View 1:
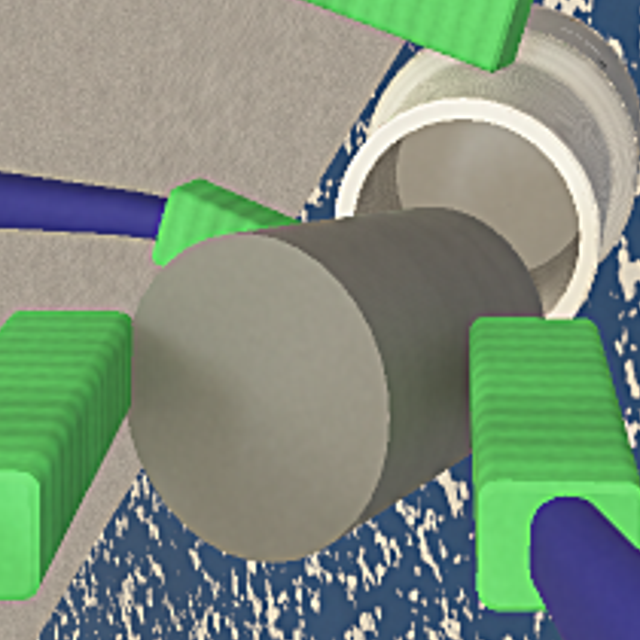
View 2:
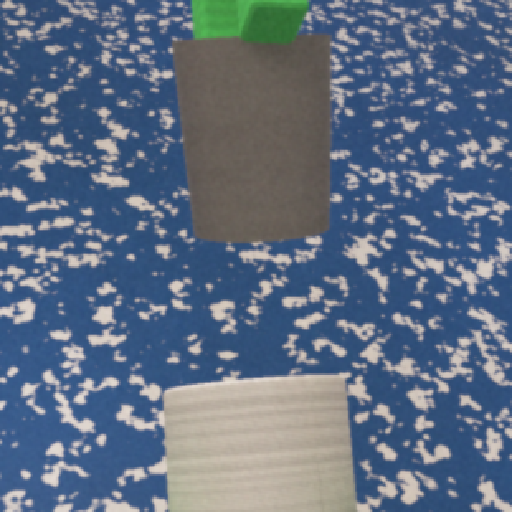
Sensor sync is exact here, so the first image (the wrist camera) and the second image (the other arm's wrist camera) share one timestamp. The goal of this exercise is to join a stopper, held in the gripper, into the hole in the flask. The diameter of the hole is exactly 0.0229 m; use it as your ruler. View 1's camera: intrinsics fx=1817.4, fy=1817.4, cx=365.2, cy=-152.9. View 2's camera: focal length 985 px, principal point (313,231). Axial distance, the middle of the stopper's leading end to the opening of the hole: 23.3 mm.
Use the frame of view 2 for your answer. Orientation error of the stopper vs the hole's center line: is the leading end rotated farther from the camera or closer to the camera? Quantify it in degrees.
Farther, 21°

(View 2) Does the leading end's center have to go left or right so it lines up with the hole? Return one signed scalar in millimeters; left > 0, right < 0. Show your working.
Leading end at (262,230), hole at (254,384)
Gap along the axis ≈ 23.3 mm
Pushed straight in, it lands at (273,382)
Its miss has a component of 19.4 px right
Scale that way ≈ 6.74 px/mm
Offset = 19.4 / 6.74 = 2.9 mm
Final answer: 2.9

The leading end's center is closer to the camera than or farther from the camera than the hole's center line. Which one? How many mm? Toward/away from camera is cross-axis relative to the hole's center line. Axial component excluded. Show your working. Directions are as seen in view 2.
View 2: leading end at (262,230), hole at (254,384)
View 1: leading end at (438,327), hole at (465,232)
Let g be the gap along the axis, d the offset away from view 2's camera, and s the offset to the right in view 2
s ≈ 2.9 mm
In view 2 it looks 23.2 mm out along the axis: 1.0 g - 0.06 d = 23.2
In view 1 it looks 1.6 mm across the axis (right is positive): 0.97 d + 0.23 s = 1.6
Solving: g = 23.3 mm, d = 1.0 mm
Final answer: Farther, 1.0 mm

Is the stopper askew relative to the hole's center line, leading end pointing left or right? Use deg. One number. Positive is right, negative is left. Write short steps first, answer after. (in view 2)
Leading end at (262,230)
20 mm back along its center line: (255,99)
If it were straight, that would be at (252,107)
The difference has a component of 2.6 px right
At about 6.49 px/mm, that's 2.6 / 6.49 = 0.4 mm
Its back end leans asin(0.4 / 20) = 1° that way, so its leading end points left
Final answer: -1
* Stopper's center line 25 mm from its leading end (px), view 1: (280,385)
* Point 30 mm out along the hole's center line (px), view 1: (424,312)
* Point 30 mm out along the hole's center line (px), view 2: (240,188)
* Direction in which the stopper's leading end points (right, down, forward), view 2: [0.04, 0.99, 0.17]
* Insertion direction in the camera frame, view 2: [0.09, 0.98, -0.20]
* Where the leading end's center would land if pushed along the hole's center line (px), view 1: (468,263)

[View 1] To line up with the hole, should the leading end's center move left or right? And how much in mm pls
Left, 0.3 mm
